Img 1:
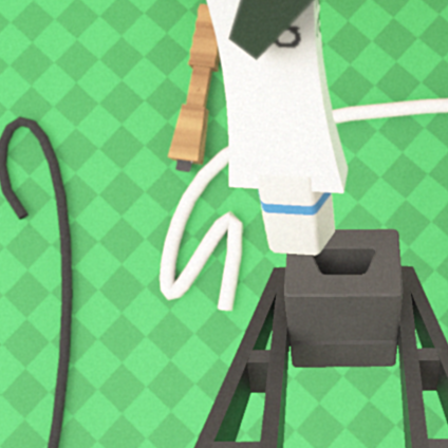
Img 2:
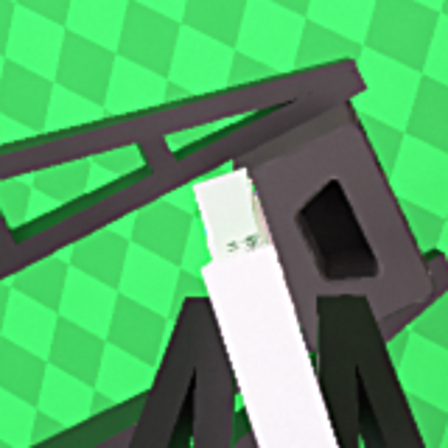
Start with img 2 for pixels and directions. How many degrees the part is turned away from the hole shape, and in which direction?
7.5° clockwise
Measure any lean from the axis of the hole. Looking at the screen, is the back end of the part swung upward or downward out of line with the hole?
upward
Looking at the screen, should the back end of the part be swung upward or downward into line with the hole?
downward
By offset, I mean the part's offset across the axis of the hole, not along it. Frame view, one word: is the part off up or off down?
up
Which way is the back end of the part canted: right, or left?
It's canted right.
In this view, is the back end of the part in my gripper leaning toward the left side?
No
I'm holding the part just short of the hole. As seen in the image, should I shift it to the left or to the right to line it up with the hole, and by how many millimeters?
To the right, 10 mm
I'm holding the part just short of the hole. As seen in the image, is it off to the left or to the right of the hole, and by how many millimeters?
To the left, 10 mm
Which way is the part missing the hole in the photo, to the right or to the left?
It's missing it to the left.
